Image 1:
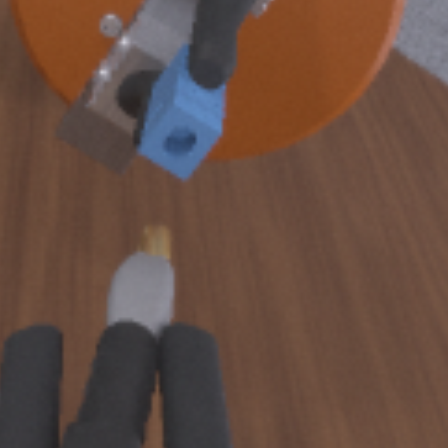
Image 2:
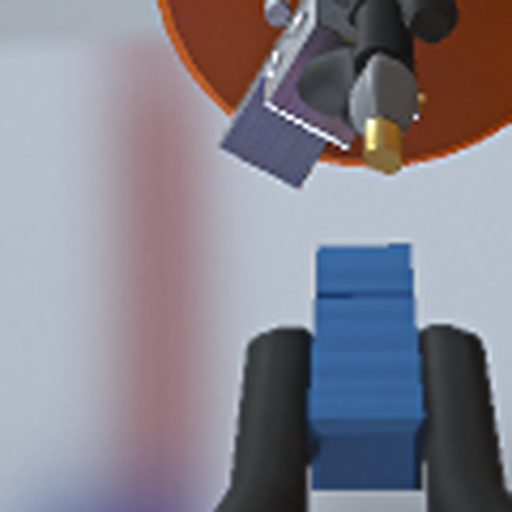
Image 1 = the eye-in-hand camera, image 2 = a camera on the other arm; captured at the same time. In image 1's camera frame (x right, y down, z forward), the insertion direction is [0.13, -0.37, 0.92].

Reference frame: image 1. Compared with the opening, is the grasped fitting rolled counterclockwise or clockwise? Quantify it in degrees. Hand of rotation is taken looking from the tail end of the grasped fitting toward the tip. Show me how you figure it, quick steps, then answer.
Across its tip, its midline runs from (142, 237) to (171, 241)
Matched to the opening, that would run from (145, 232) to (168, 247)
So it's rolled about 29° counterclockwise
Final answer: Counterclockwise, 29°

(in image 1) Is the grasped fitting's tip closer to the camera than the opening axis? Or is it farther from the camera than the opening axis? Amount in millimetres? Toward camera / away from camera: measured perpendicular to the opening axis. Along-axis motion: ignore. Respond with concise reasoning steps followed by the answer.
Image 1: tip at (156, 239), opening at (179, 143)
Image 2: tip at (383, 161), opening at (364, 277)
Let g be the gap along the axis, d the offset away from image 1's camera, and s the offset to the right in image 1
s ≈ -1.0 mm
In image 1 it looks 12.2 mm out along the axis: 0.47 g + 0.88 d + 0.01 s = 12.2
In image 2 it looks 13.4 mm out along the axis: 0.62 g - 0.33 d - 0.71 s = 13.4
Solving: g = 21.7 mm, d = 2.3 mm
Final answer: Farther, 2.3 mm

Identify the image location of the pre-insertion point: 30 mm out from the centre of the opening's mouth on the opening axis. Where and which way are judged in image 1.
(161, 265)

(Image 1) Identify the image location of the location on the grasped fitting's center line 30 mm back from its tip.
(113, 415)

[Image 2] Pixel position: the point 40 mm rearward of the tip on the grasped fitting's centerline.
(385, 7)

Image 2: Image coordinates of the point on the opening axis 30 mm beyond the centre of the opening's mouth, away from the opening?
(362, 124)

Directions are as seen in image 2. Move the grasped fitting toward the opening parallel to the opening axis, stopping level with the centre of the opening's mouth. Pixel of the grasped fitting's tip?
(388, 277)

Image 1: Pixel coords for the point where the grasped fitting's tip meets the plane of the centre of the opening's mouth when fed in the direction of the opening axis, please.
(170, 155)

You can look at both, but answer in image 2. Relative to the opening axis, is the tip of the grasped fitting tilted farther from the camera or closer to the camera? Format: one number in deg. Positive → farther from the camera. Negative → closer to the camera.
2

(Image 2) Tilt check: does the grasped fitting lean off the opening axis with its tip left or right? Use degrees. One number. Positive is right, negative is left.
-2

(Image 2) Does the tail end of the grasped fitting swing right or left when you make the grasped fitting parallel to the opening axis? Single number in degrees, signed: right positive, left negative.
-2
